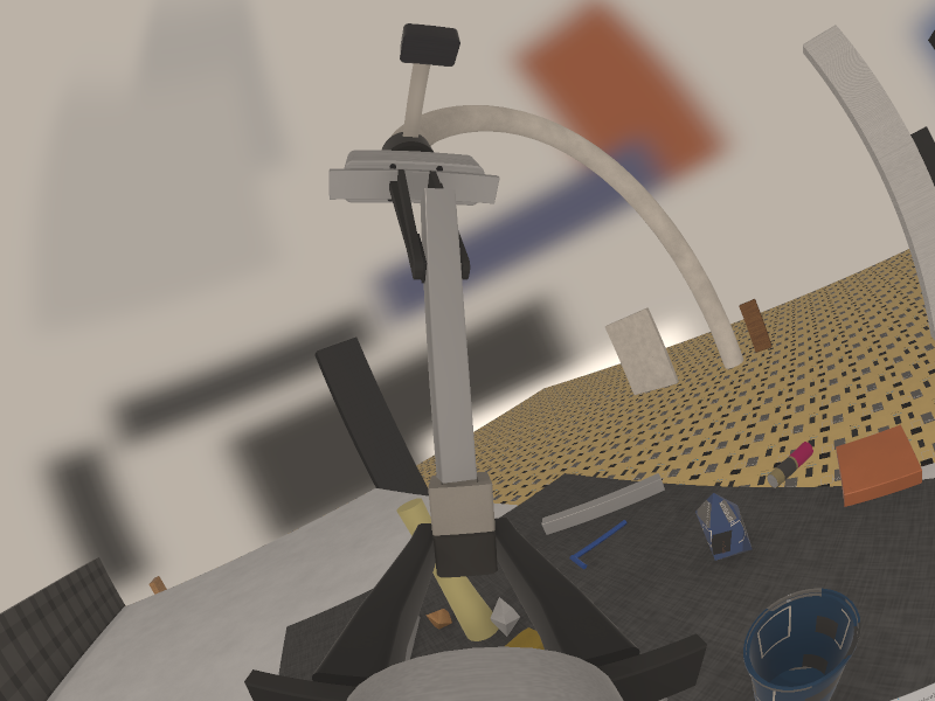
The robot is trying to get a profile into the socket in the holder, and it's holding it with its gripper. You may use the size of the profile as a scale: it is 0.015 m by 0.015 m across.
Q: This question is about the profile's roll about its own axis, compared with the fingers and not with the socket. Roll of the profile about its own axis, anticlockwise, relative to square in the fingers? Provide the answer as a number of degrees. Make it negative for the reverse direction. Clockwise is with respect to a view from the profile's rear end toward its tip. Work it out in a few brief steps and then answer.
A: Across its tip, its midline runs from [439, 479] to [472, 475]
Square in the fingers, that would run from [439, 479] to [472, 475]
So it's rolled about 0°
So: 0

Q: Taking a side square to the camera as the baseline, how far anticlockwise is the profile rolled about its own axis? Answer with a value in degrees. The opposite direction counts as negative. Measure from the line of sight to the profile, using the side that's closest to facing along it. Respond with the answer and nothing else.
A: 12

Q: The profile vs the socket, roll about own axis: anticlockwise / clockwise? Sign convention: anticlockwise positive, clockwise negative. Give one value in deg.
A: 13

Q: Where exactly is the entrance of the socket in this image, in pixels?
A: [459, 479]

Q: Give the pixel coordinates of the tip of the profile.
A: [456, 477]

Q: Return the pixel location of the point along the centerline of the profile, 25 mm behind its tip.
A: [451, 421]

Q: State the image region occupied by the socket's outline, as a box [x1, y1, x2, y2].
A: [441, 474, 478, 484]

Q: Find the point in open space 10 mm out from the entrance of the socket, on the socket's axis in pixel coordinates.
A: [457, 457]

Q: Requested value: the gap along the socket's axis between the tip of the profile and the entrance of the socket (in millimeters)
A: 1.6 mm

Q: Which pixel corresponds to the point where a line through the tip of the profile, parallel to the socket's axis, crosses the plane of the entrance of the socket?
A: [456, 481]
